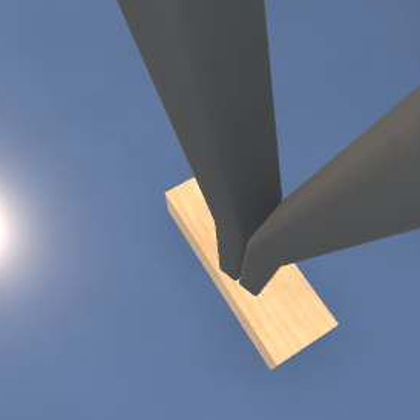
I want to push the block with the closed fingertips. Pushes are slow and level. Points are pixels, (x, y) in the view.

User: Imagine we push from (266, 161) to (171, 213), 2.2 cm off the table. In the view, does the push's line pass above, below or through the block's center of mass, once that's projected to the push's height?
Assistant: Above it

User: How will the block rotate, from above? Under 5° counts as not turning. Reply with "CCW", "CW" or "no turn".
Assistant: CCW
